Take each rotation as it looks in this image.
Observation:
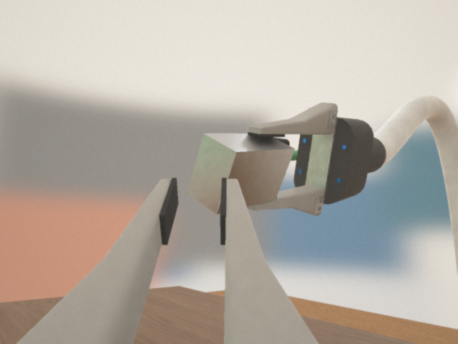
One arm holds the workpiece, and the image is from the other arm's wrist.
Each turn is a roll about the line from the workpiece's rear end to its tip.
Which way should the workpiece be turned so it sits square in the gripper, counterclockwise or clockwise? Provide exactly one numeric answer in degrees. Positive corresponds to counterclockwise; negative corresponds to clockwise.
+14
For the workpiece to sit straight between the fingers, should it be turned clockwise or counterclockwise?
counterclockwise
